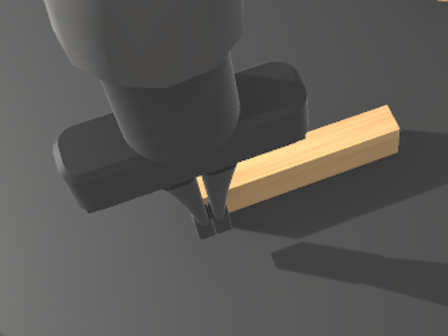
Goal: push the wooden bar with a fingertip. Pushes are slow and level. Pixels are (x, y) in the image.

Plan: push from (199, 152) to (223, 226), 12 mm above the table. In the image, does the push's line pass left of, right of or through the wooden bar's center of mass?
Left of it

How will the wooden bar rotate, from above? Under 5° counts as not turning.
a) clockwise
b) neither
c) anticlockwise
c
